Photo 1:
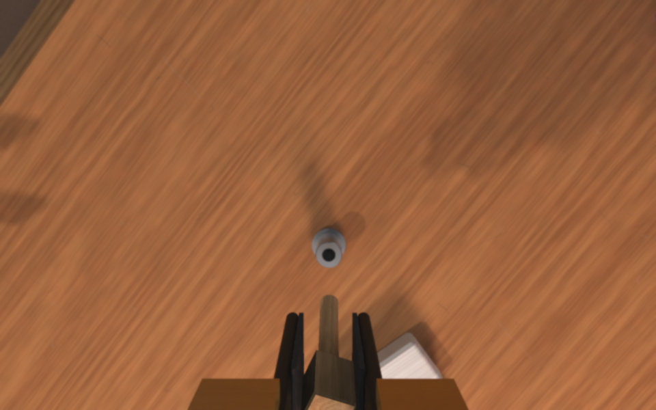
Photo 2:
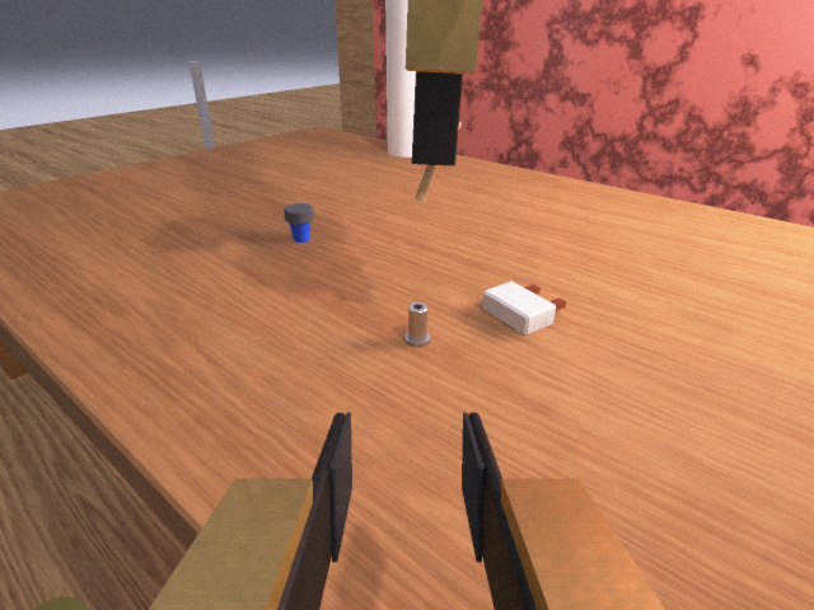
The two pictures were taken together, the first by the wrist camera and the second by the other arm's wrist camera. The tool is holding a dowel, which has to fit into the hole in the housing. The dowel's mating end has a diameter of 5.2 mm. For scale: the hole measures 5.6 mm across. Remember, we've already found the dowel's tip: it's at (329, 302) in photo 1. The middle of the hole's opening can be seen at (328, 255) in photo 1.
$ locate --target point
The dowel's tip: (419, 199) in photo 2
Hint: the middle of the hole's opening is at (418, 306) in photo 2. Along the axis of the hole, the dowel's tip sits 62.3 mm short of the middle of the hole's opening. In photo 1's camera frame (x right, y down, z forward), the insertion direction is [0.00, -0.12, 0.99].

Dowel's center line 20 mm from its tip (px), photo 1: (328, 348)
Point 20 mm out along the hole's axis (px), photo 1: (328, 266)
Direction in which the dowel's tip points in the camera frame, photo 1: [0.01, -0.43, 0.90]
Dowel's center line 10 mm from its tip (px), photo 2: (426, 181)
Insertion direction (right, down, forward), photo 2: [0.00, 0.87, 0.50]
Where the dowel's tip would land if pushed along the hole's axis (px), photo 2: (418, 306)
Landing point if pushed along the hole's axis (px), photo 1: (328, 255)

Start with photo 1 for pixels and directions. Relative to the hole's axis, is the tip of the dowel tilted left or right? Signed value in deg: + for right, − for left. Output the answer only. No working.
0.7

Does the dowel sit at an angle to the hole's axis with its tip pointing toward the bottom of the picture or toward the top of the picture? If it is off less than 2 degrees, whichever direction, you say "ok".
Up

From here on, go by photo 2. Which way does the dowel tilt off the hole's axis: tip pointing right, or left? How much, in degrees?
18.5 degrees left

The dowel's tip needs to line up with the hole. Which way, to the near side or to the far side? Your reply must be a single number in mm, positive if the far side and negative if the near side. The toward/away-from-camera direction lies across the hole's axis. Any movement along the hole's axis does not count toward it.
0.0
